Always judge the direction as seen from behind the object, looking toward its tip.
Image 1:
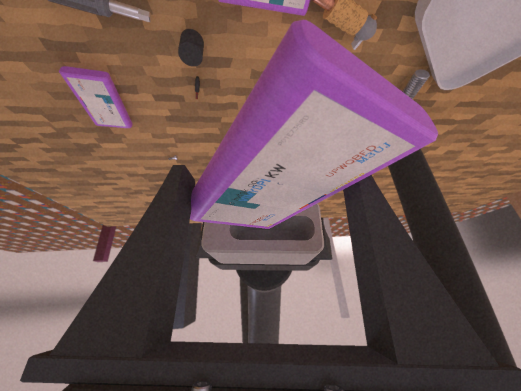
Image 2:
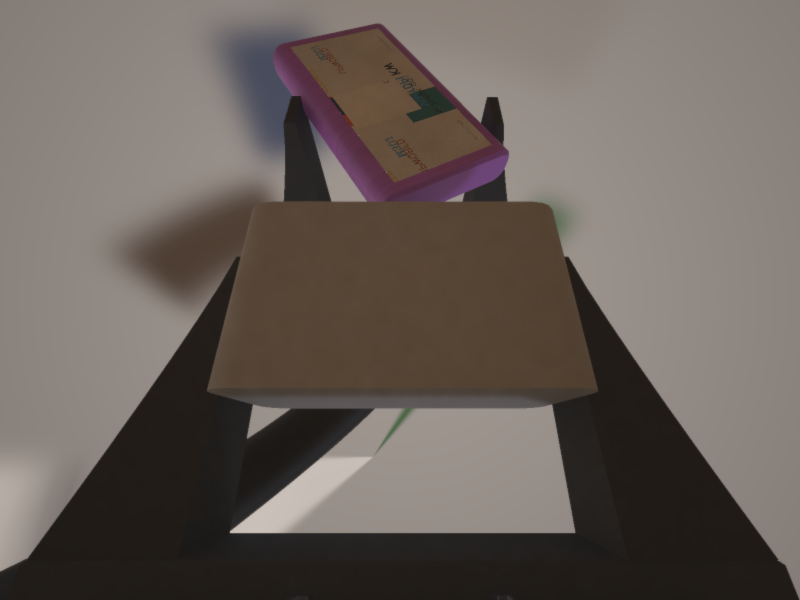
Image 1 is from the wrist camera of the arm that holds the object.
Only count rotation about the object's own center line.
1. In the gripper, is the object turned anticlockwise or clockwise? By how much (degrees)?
Anticlockwise, 5.6 deg
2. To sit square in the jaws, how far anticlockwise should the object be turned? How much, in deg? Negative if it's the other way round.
-5.6
